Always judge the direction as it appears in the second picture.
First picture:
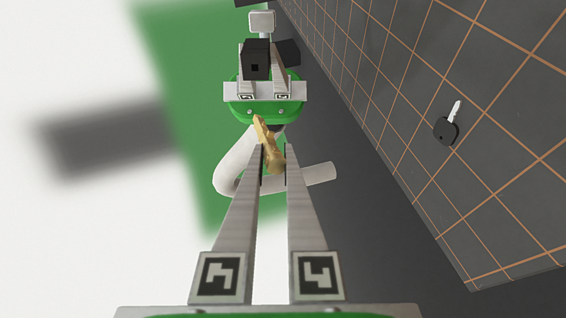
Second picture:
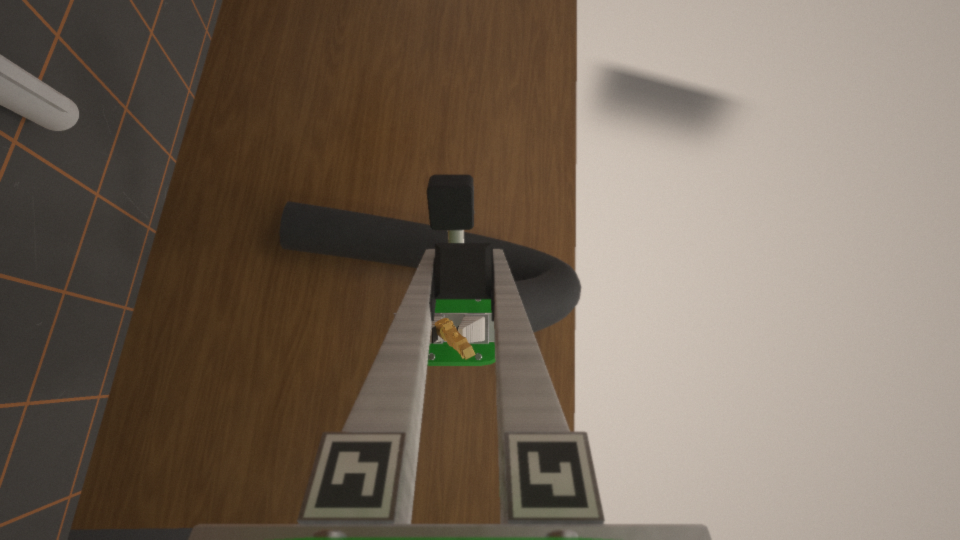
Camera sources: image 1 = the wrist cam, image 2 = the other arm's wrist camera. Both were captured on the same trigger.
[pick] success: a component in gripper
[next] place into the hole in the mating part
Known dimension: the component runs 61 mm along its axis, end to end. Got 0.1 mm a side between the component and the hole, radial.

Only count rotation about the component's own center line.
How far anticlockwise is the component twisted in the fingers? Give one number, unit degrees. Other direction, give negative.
23
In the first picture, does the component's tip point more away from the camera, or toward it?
away
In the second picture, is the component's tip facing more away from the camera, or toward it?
toward
